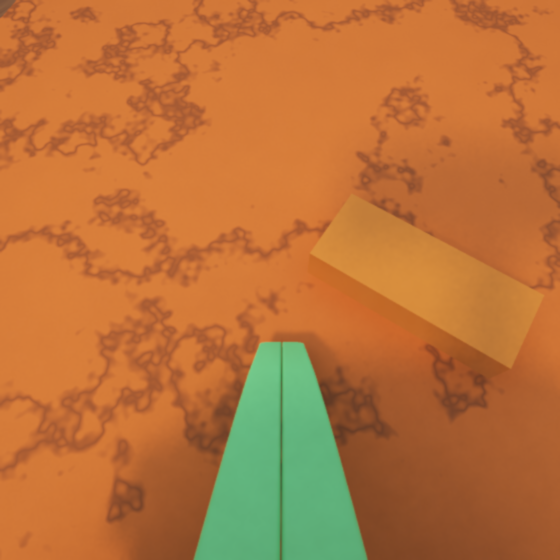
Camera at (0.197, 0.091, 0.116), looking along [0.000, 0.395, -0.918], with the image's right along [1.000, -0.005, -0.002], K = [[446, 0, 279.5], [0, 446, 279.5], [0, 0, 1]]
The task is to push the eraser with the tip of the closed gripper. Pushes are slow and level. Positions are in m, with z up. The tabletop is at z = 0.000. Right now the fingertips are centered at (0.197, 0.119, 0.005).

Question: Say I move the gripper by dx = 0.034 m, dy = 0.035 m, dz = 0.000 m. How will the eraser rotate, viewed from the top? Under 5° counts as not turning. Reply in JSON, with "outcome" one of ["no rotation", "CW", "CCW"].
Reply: {"outcome": "CW"}
